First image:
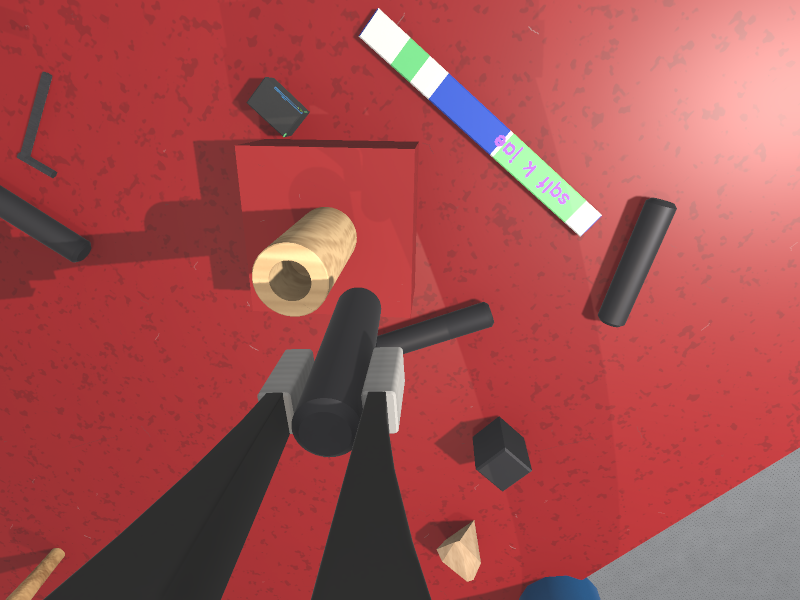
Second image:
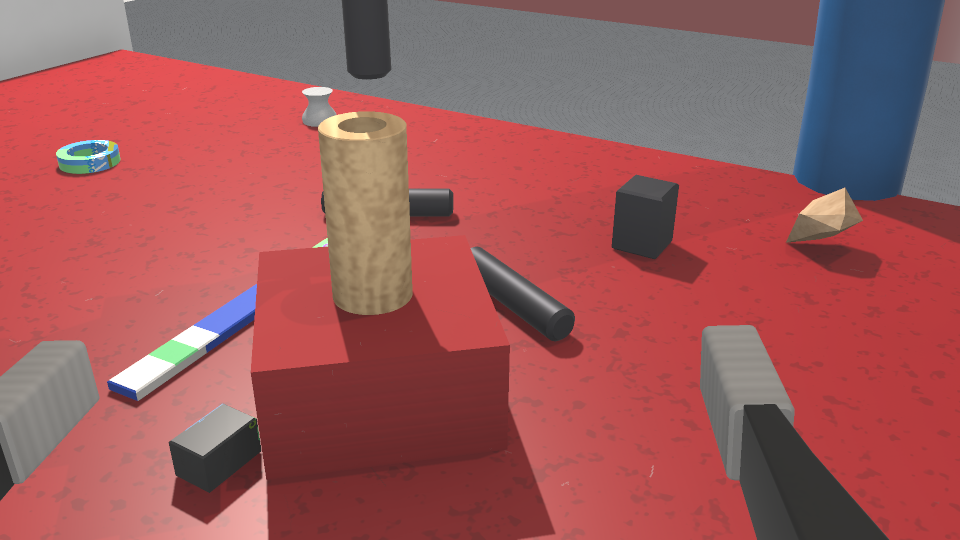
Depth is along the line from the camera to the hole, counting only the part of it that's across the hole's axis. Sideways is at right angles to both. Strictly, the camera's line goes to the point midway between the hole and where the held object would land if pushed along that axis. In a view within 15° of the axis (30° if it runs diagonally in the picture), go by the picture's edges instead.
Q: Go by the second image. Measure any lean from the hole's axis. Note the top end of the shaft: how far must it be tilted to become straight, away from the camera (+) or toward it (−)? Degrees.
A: -3°
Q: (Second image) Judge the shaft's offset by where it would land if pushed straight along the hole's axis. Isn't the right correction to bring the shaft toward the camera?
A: Yes
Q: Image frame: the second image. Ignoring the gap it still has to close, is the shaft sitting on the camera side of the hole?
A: No
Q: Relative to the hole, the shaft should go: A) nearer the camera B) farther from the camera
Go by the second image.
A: A
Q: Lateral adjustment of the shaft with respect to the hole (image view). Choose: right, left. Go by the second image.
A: Left
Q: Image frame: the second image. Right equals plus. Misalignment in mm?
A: 3.4 mm
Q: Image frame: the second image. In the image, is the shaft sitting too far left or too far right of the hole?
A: Right
